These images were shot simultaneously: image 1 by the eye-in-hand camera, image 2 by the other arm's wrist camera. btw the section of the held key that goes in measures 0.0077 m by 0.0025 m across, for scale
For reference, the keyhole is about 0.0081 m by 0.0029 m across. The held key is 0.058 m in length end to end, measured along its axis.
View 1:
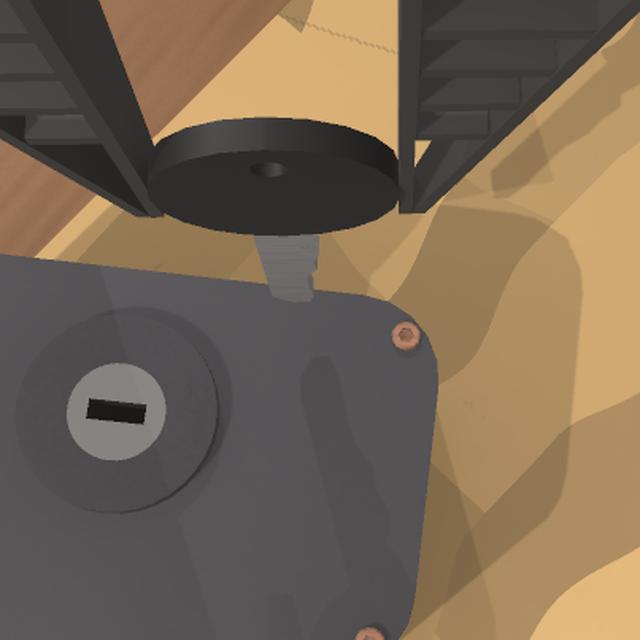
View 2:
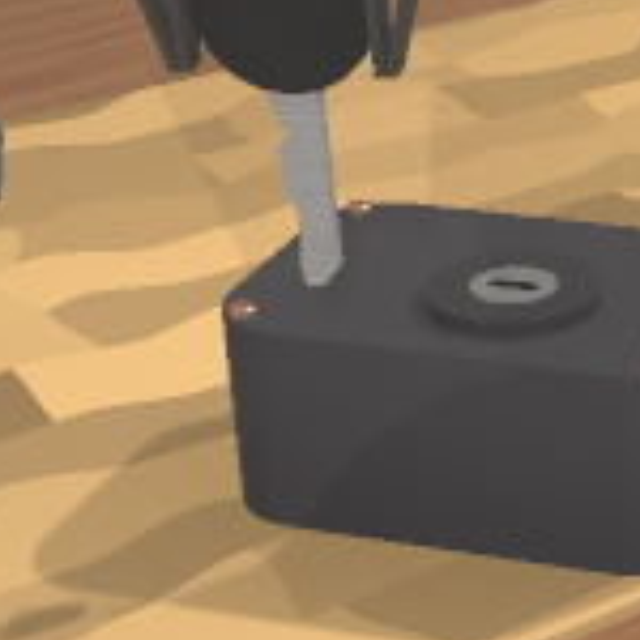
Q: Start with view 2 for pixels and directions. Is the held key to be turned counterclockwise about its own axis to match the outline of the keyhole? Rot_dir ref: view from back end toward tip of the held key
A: no
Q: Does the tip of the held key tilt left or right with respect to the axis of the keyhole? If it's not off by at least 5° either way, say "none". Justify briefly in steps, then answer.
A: Tip at (317, 282)
30 mm back along its center line: (295, 94)
If it were straight, that would be at (300, 91)
The difference has a component of 4.8 px left
At about 7.09 px/mm, that's 4.8 / 7.09 = 0.7 mm
Its back end leans asin(0.7 / 30) = 1° that way, so its tip points right
So: none
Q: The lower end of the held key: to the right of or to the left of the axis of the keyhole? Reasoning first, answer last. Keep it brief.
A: Tip at (317, 282), keyhole at (513, 284)
Gap along the axis ≈ 5.6 mm
Pushed straight in, it lands at (320, 315)
Its miss has a component of 194.8 px left
Scale that way ≈ 6.59 px/mm
Offset = 194.8 / 6.59 = 29.6 mm
So: left
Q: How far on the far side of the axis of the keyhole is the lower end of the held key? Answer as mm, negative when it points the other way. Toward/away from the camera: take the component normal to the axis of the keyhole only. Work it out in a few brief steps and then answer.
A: View 2: tip at (317, 282), keyhole at (513, 284)
View 1: tip at (302, 293), keyhole at (116, 411)
Let g be the gap along the axis, d the offset away from view 2's camera, and s the offset to the right in view 2
s ≈ -29.5 mm
In view 2 it looks 1.7 mm out along the axis: 0.91 g + 0.41 d + 0.02 s = 1.7
In view 1 it looks -10.2 mm out along the axis: 0.25 g - 0.78 d + 0.57 s = -10.2
Solving: g = 5.5 mm, d = -6.7 mm
So: -6.7
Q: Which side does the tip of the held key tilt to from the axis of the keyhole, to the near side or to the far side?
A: far side
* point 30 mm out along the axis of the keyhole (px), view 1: (63, 373)
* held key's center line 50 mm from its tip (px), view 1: (270, 161)
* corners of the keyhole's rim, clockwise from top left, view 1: (89, 398), (146, 404), (143, 424), (85, 418)
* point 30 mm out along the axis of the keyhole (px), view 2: (504, 101)
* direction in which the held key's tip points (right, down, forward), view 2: [0.02, 0.88, 0.47]
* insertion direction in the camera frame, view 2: [0.00, 0.90, 0.44]
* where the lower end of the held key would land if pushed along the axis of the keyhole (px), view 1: (305, 302)
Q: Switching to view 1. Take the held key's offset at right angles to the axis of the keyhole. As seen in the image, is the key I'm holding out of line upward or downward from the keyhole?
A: upward
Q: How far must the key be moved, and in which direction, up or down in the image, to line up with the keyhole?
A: 15.9 mm down
